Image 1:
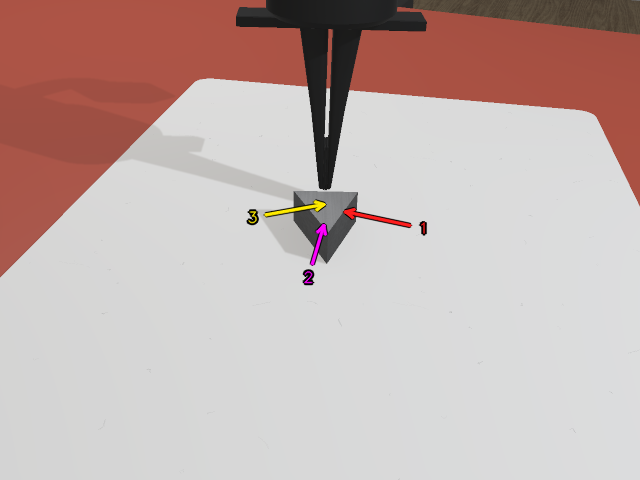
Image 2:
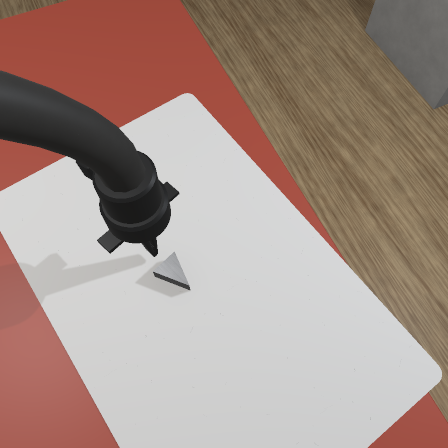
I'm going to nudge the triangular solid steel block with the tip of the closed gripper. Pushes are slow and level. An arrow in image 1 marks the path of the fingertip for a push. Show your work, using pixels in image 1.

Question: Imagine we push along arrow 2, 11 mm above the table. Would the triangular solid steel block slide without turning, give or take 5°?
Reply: Center of mass: (325, 219)
Path: (312, 263) to (323, 225)
The line of the push goes through the center of mass.
The fingertip meets that side 58° from head-on, so it slides along it, and the force ends up right of the center of mass.
That turns it counterclockwise.
Answer: No
